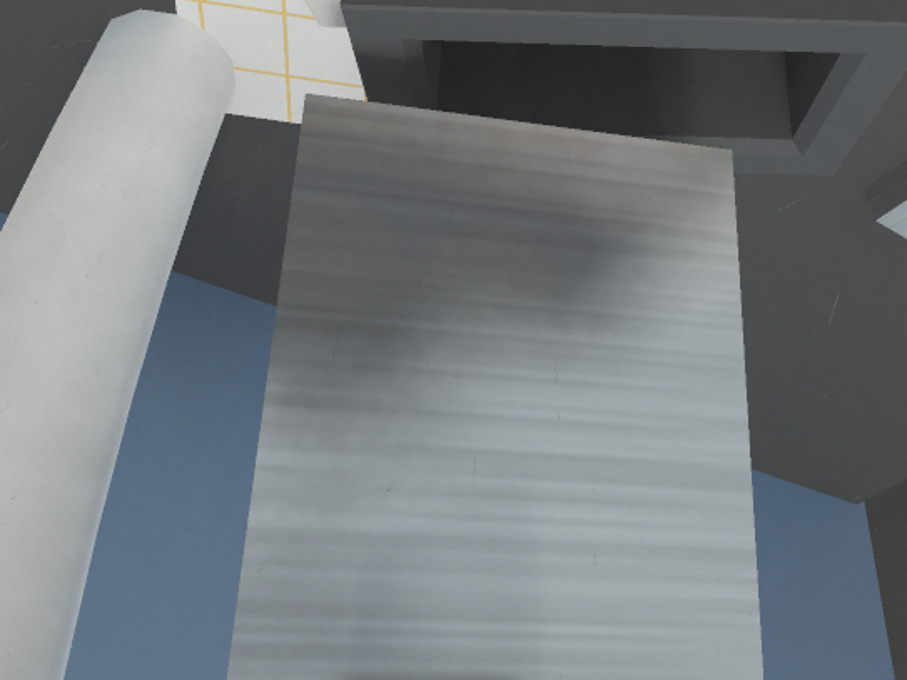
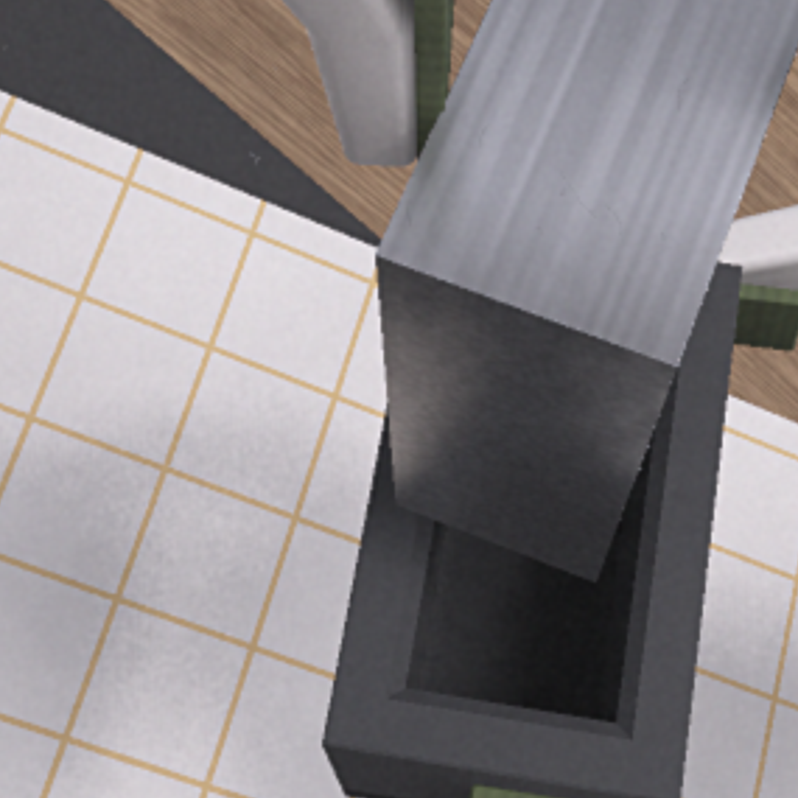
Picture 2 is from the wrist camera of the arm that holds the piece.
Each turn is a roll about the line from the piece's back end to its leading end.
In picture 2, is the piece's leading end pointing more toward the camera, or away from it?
away
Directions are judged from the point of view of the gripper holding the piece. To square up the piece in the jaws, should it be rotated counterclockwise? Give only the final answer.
yes
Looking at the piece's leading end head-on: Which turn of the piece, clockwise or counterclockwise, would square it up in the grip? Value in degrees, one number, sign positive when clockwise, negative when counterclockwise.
+18.7
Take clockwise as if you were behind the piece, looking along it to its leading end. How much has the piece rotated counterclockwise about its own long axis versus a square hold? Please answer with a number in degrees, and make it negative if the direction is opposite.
-18.7
